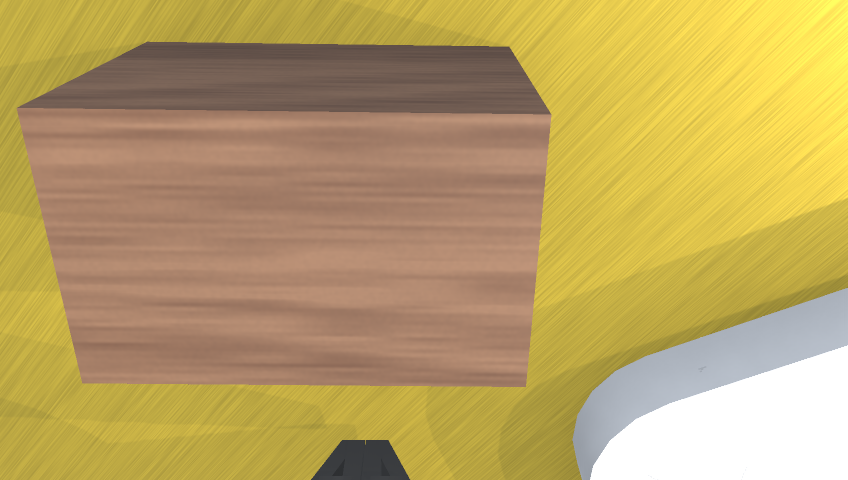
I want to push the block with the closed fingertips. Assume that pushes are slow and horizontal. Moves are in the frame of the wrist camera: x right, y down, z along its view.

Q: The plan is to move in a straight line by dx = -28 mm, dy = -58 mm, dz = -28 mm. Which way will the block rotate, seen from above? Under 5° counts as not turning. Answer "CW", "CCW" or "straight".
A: CW

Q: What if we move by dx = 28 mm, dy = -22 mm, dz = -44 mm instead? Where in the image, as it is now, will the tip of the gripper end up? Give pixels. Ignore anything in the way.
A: (539, 386)
